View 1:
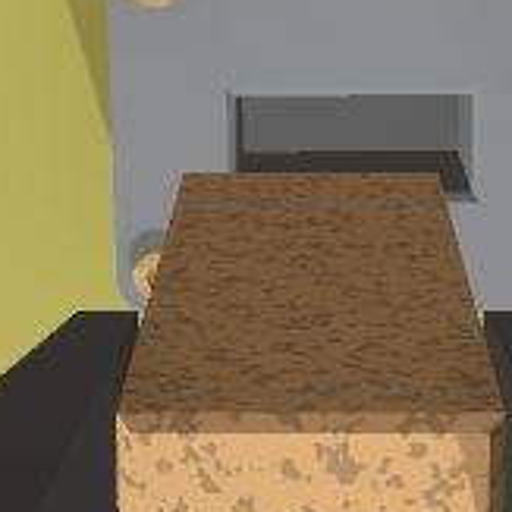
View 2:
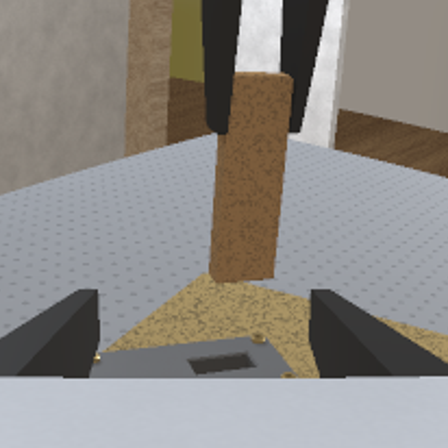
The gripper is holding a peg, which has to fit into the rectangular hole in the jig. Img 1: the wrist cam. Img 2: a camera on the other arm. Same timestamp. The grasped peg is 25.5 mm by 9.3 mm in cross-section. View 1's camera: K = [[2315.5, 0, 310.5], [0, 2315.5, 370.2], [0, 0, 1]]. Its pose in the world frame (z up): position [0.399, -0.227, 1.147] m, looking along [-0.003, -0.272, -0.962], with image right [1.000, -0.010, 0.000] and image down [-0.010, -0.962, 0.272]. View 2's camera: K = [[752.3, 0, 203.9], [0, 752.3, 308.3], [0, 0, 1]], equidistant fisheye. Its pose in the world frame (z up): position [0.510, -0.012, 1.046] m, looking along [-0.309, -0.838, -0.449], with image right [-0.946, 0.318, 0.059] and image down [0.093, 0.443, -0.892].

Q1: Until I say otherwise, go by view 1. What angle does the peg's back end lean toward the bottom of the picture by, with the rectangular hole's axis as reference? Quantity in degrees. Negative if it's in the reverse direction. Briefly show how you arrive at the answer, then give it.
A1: Tip at (310, 215)
50 mm back along its center line: (310, 344)
If it were straight, that would be at (310, 344)
The difference has a component of 0.0 px toward the top of the picture
At about 12.02 px/mm, that's 0.0 / 12.02 = 0.0 mm
Its back end leans asin(0.0 / 50) = 0° that way
Answer: 0
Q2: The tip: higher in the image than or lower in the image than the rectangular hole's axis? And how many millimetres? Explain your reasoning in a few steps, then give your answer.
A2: Tip at (310, 215), rectangular hole at (354, 146)
Gap along the axis ≈ 40.6 mm
Pushed straight in, it lands at (310, 144)
Its miss has a component of 1.8 px toward the top of the picture
Scale that way ≈ 8.38 px/mm
Offset = 1.8 / 8.38 = 0.2 mm
Answer: higher, 0.2 mm
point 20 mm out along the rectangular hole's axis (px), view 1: (357, 178)
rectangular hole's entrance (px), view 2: (222, 362)
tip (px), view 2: (240, 278)
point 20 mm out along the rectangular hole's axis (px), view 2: (225, 322)
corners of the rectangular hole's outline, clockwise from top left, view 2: (187, 359), (247, 352), (256, 365), (196, 373)
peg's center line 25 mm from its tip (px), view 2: (245, 221)
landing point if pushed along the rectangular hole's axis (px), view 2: (233, 361)
